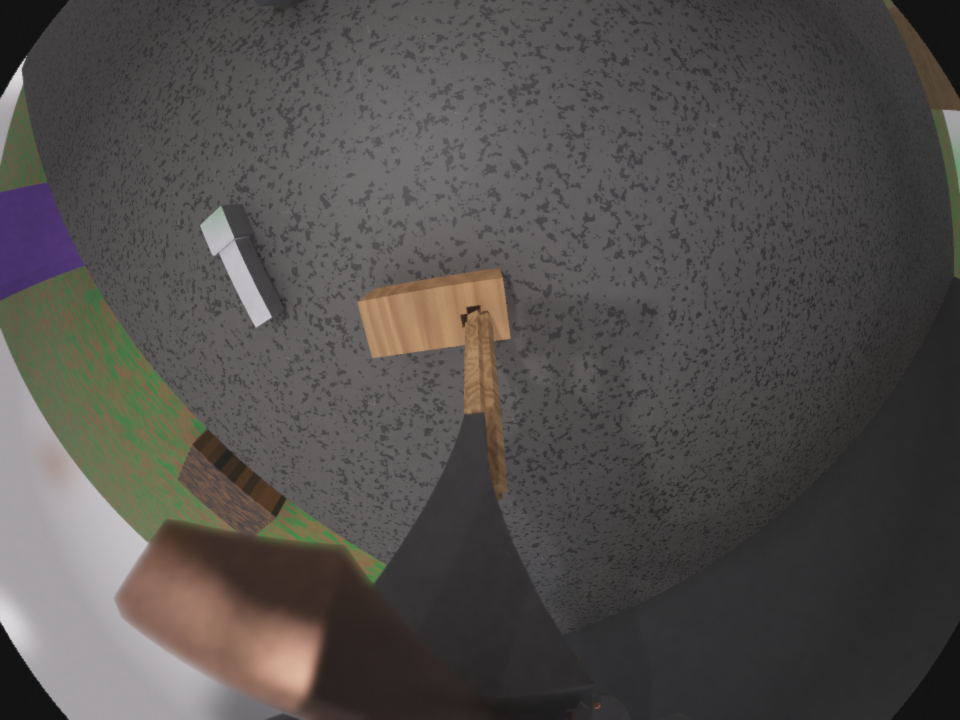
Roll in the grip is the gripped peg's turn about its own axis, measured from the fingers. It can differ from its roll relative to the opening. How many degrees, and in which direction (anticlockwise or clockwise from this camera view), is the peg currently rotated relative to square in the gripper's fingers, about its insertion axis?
21°, anticlockwise
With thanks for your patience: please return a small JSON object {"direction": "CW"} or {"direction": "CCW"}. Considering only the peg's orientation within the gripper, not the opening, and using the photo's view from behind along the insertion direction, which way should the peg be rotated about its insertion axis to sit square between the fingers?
{"direction": "CW"}
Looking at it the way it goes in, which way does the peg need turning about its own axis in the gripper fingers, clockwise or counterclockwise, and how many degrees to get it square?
21° clockwise
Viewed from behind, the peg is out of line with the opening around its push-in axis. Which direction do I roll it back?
Clockwise
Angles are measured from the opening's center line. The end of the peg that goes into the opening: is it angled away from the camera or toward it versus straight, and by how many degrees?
Toward the camera, 15°
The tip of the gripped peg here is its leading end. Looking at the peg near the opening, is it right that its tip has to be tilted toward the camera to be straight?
No
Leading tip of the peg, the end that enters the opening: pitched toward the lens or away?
Toward the lens
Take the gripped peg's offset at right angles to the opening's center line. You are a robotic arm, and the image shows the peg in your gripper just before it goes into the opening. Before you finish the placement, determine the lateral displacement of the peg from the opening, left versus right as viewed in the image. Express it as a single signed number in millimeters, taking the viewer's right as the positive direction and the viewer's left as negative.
+1.7 mm
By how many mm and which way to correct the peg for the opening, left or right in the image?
1.7 mm left
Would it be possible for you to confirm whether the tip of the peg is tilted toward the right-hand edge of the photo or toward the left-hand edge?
It is tilted toward the left-hand edge.
